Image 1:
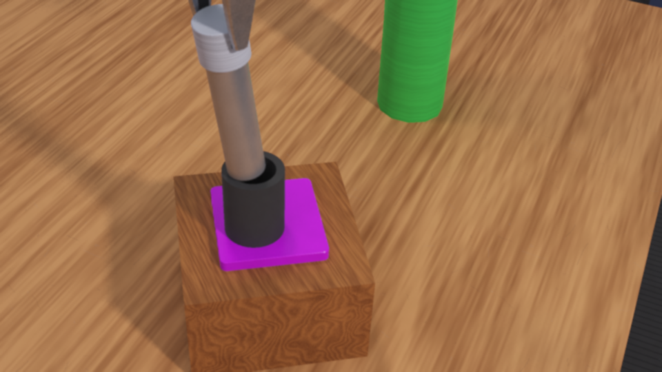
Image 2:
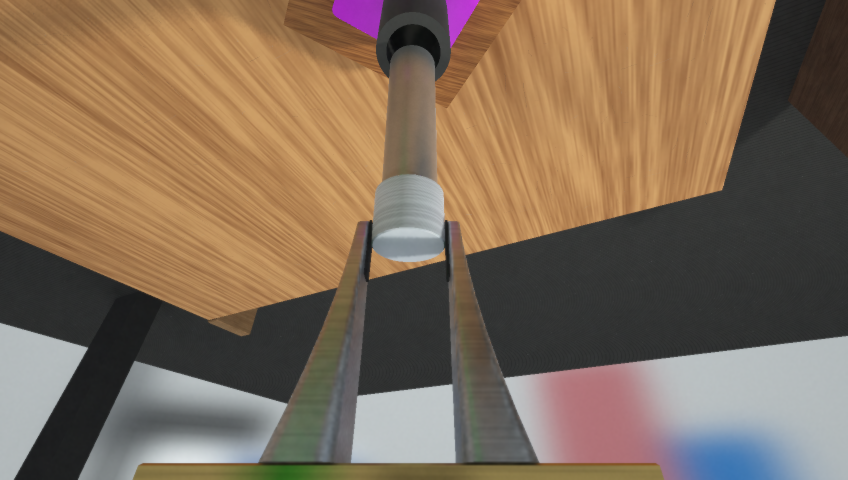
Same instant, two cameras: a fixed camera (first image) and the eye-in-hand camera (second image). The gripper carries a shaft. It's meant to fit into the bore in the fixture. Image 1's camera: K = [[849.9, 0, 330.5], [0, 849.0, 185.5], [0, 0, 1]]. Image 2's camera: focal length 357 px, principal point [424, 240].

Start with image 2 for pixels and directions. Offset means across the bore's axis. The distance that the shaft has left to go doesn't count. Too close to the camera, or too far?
Too far.
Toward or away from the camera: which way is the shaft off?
Away from the camera
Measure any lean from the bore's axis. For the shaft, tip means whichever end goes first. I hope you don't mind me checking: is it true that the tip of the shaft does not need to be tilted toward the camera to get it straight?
Yes
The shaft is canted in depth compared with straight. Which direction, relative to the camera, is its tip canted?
Toward the camera
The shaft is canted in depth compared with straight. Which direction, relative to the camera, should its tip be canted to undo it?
Away from the camera
